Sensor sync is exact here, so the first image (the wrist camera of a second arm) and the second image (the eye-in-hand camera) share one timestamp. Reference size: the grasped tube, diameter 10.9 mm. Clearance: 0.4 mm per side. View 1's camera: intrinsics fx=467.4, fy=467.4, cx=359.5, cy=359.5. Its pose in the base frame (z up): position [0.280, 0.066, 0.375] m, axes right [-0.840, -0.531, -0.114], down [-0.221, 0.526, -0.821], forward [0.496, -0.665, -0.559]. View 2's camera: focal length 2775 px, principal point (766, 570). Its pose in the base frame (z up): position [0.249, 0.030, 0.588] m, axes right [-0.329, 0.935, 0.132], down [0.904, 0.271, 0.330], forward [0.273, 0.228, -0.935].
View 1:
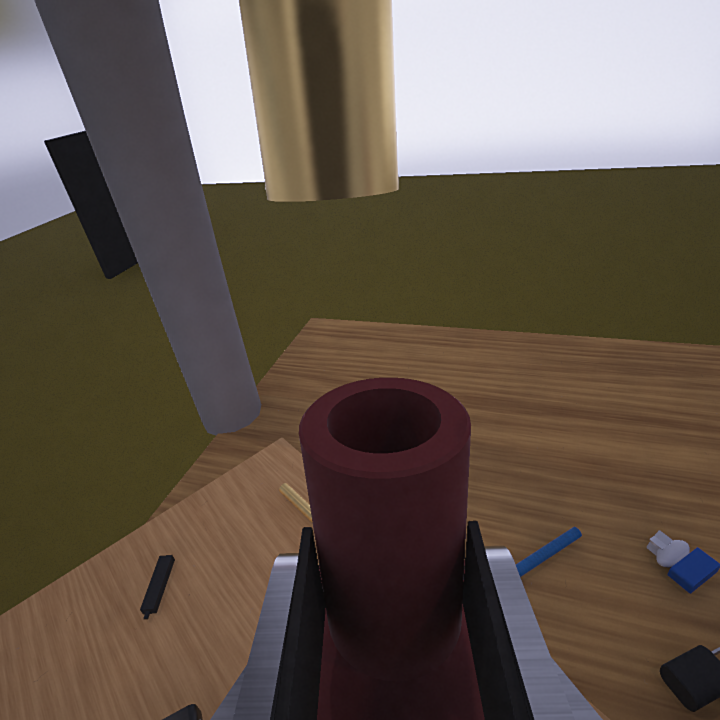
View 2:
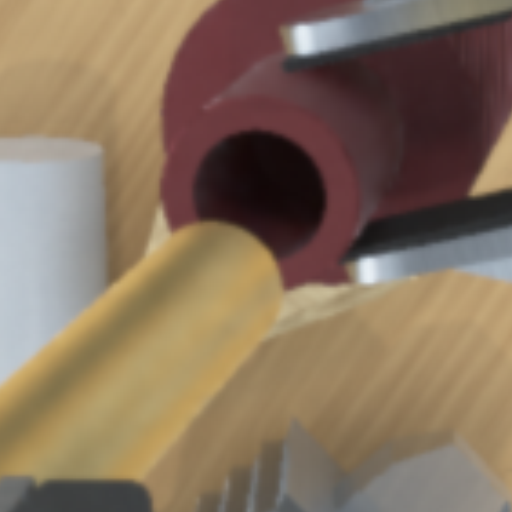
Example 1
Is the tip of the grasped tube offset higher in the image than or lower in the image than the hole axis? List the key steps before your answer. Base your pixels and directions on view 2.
Tip at (215, 288), hole at (259, 196)
Gap along the axis ≈ 22.2 mm
Pushed straight in, it lands at (262, 232)
Its miss has a component of 36.6 px down in the image
Scale that way ≈ 11.24 px/mm
Offset = 36.6 / 11.24 = 3.3 mm
So: Lower

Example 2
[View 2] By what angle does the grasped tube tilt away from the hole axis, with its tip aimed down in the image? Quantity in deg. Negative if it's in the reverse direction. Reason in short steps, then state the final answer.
Tip at (215, 288)
30 mm back along its center line: (116, 388)
If it were straight, that would be at (135, 382)
The difference has a component of 6.0 px down in the image
At about 13.79 px/mm, that's 6.0 / 13.79 = 0.4 mm
Its back end leans asin(0.4 / 30) = 1° that way, so its tip points up in the image
So: -1

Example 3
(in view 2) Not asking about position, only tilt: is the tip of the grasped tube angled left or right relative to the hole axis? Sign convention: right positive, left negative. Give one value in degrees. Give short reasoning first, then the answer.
Tip at (215, 288)
30 mm back along its center line: (116, 388)
If it were straight, that would be at (135, 382)
The difference has a component of 19.6 px left
At about 14.18 px/mm, that's 19.6 / 14.18 = 1.4 mm
Its back end leans asin(1.4 / 30) = 3° that way, so its tip points right
So: 3
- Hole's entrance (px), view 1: (383, 417)
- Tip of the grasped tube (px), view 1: (333, 193)
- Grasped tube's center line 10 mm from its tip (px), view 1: (320, 52)
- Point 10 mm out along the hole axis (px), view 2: (239, 218)
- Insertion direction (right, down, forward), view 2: [0.00, -0.32, 0.95]
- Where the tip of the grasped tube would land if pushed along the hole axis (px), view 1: (353, 415)
